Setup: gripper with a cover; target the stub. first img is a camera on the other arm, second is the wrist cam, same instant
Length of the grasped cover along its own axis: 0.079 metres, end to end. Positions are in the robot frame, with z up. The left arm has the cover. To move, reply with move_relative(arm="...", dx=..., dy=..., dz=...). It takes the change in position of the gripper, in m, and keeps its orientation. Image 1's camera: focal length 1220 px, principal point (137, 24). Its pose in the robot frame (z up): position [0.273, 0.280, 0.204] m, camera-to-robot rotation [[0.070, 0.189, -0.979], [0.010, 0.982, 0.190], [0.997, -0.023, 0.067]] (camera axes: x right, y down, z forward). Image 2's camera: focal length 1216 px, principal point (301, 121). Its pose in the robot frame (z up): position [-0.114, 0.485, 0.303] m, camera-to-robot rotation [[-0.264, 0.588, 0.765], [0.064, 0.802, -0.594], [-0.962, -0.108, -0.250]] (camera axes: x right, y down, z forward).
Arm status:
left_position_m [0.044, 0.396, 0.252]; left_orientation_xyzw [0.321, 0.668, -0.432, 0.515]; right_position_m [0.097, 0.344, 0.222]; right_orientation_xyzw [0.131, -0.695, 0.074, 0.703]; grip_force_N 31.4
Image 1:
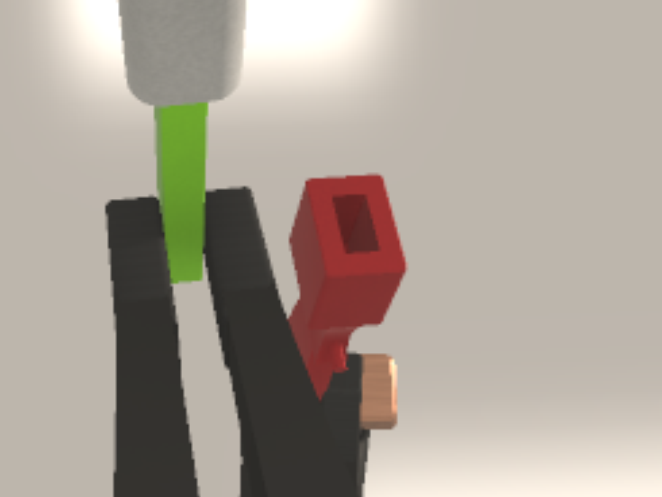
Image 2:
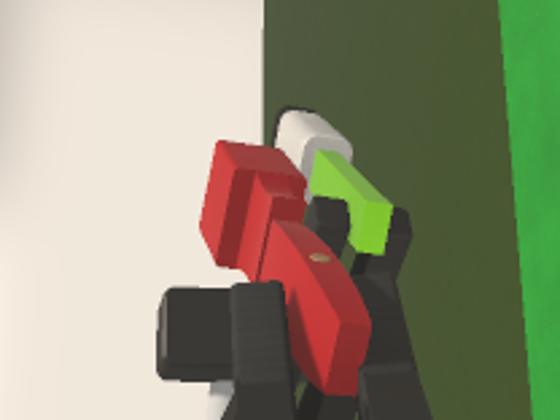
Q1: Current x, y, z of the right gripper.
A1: [0.097, 0.344, 0.222]
